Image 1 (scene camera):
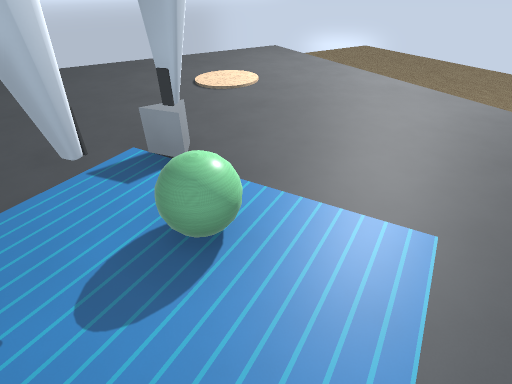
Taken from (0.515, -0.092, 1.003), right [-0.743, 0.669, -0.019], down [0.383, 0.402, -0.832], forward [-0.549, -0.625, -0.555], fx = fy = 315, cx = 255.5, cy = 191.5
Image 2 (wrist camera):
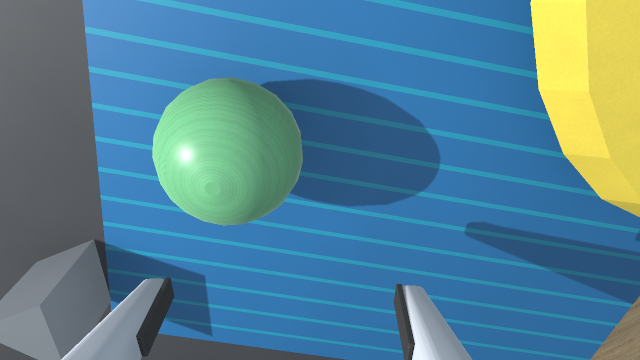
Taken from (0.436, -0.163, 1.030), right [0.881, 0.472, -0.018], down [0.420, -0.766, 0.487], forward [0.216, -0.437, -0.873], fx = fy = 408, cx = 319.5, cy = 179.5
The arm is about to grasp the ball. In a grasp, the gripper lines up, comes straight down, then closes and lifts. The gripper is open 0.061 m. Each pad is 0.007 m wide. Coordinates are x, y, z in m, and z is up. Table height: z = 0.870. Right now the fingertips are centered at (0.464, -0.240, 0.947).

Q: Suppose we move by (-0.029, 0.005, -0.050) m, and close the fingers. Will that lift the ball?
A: Yes

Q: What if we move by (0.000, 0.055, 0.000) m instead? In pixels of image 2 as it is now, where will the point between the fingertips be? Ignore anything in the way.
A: (393, 125)

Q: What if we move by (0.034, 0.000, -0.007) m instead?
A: (384, 313)
